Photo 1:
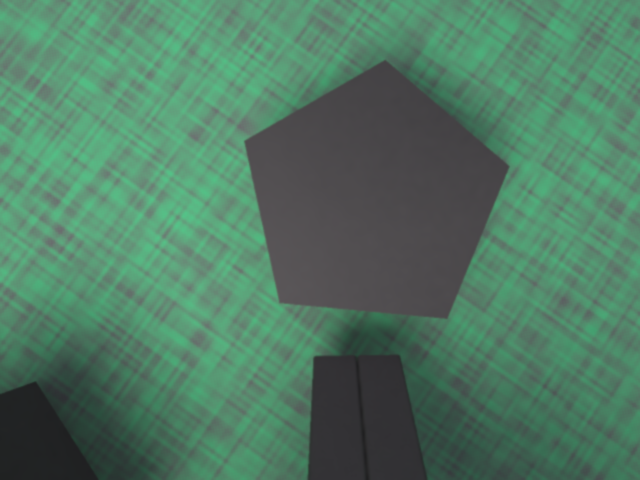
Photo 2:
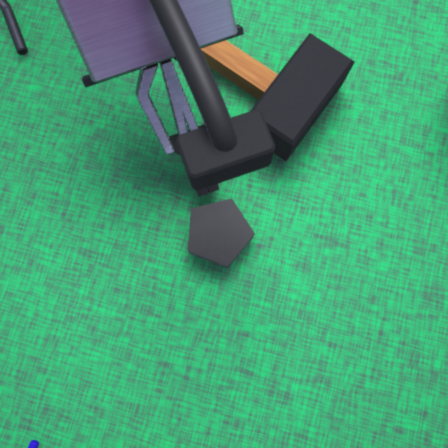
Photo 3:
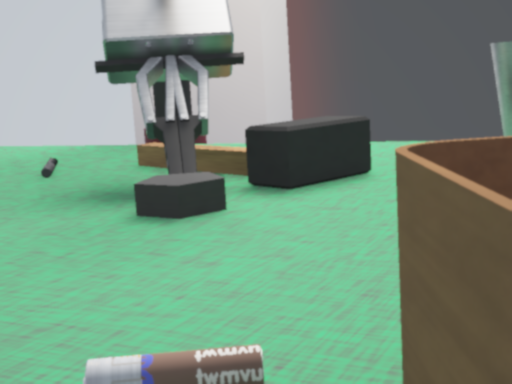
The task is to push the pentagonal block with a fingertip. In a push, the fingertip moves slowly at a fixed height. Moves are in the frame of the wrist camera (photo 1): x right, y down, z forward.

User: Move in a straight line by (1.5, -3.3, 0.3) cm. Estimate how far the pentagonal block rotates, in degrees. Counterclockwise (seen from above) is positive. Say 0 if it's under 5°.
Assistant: 16

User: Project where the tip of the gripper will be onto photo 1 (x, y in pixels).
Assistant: (418, 237)

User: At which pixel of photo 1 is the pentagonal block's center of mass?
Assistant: (368, 203)

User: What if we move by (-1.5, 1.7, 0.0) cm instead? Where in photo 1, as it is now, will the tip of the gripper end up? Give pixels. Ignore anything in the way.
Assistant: (291, 447)
